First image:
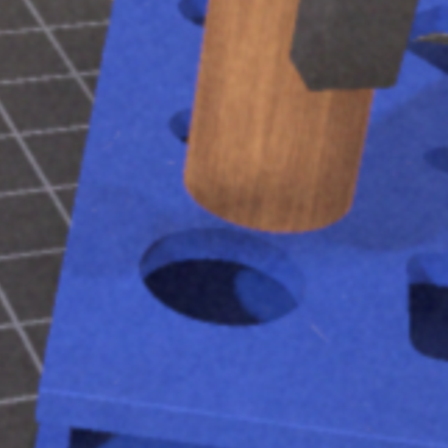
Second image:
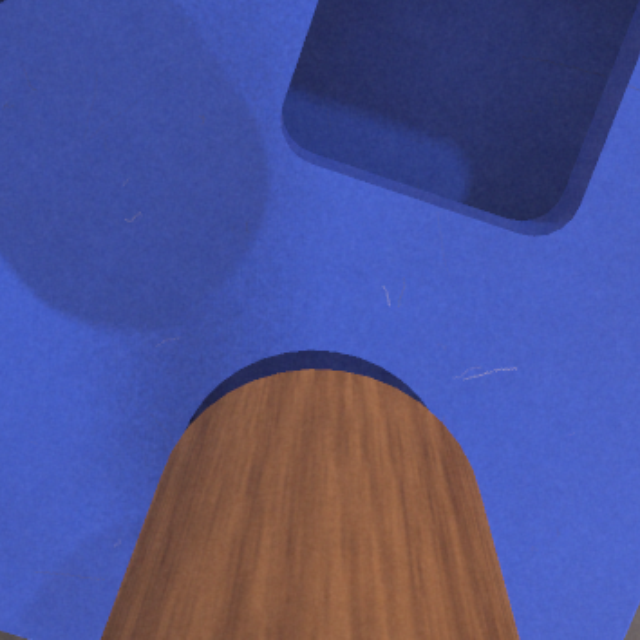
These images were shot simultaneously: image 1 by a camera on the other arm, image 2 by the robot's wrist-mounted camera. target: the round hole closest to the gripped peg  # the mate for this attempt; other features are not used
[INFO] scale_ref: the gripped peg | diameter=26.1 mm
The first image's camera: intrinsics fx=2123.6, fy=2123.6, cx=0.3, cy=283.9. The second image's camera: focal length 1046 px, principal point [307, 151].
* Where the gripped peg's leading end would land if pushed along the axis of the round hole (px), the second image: [316, 433]
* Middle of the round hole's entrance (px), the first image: [222, 275]
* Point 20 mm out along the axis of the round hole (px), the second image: [314, 606]
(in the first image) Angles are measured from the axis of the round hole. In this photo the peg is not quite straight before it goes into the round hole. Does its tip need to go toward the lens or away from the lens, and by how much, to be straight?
Away from the lens, 2°
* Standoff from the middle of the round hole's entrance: 17 mm
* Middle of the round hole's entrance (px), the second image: [312, 481]
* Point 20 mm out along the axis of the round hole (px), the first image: [240, 169]
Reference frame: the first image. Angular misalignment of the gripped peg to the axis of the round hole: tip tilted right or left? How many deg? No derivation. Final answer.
0°
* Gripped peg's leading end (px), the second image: [318, 526]
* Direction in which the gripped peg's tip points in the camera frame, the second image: [0.03, -0.16, 0.99]
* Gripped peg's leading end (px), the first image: [268, 186]
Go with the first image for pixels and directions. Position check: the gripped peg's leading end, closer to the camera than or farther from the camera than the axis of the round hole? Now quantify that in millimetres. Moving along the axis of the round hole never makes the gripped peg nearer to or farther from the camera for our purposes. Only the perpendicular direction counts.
Farther, 1 mm
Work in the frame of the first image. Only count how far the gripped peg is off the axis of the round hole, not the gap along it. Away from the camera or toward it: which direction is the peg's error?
Away from the camera.
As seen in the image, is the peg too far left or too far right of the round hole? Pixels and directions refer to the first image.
Too far right
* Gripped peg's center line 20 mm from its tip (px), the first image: [287, 71]
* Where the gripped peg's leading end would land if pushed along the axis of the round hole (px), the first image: [252, 275]
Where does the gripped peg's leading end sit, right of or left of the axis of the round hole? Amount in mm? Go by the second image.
0 mm
